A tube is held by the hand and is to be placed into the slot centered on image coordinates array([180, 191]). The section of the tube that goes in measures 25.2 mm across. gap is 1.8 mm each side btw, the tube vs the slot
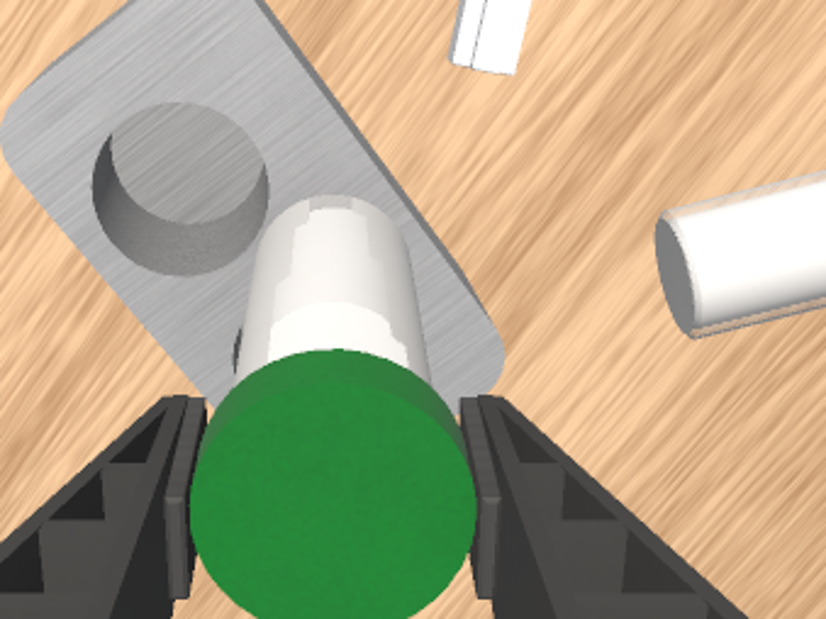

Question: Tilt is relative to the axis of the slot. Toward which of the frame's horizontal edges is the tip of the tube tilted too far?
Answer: Toward the top edge

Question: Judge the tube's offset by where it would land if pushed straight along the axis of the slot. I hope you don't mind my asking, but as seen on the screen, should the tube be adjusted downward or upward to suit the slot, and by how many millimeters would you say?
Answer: Upward, 11.1 mm

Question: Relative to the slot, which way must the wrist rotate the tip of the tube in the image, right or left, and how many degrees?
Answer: Left, 3.9 degrees

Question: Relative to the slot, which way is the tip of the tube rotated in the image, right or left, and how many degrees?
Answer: Right, 3.9 degrees

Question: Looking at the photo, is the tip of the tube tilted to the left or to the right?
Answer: To the right.

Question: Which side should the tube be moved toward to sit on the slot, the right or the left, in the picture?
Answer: left

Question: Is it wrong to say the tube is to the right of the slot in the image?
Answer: No
